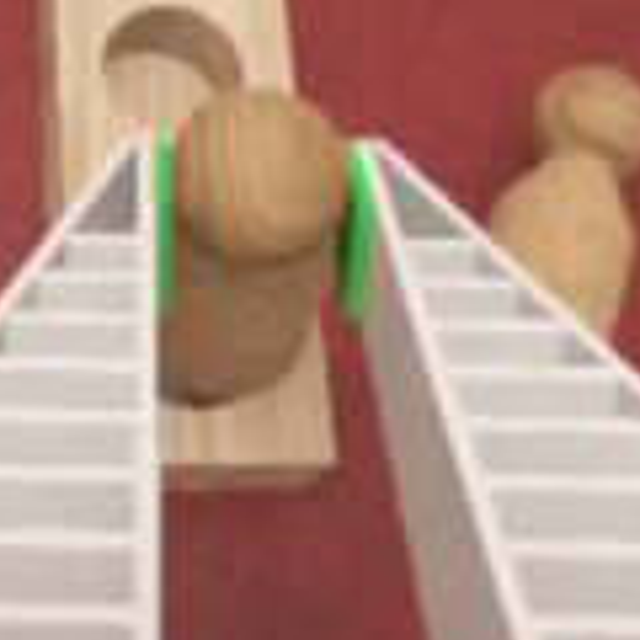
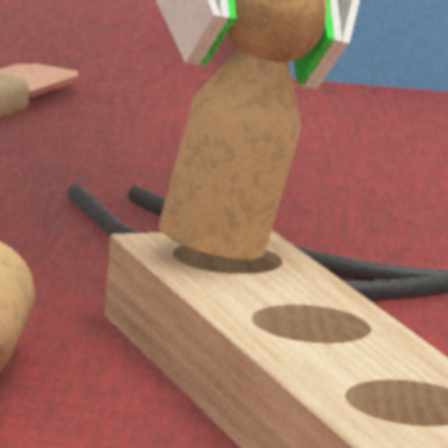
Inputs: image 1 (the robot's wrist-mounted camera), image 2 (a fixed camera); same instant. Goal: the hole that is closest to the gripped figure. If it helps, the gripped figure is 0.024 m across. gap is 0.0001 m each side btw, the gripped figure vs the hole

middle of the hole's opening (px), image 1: (193, 331)
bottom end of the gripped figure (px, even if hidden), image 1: (228, 320)
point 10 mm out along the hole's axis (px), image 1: (208, 310)
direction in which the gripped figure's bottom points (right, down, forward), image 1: [0.01, 0.43, 0.90]
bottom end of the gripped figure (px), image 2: (211, 241)
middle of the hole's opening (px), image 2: (227, 257)
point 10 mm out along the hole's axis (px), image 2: (232, 213)
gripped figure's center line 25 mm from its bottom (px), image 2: (242, 131)
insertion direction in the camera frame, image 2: [-0.06, 0.92, 0.39]
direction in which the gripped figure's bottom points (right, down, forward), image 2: [-0.23, 0.91, 0.35]
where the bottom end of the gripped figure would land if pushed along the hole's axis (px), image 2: (209, 258)
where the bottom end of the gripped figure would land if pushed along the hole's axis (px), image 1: (221, 328)

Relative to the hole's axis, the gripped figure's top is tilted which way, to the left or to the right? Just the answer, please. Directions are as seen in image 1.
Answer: left

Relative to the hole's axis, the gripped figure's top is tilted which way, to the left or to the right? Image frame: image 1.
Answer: left

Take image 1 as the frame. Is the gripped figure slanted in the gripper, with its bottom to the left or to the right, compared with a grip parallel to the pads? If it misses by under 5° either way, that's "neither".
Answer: neither

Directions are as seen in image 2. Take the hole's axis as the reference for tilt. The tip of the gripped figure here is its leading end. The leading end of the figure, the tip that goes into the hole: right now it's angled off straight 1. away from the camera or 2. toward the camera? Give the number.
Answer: 2

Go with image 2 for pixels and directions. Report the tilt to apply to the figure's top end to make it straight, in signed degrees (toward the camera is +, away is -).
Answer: +3°

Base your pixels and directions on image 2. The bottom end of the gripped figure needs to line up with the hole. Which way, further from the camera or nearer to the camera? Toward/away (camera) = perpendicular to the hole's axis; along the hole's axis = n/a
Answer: further
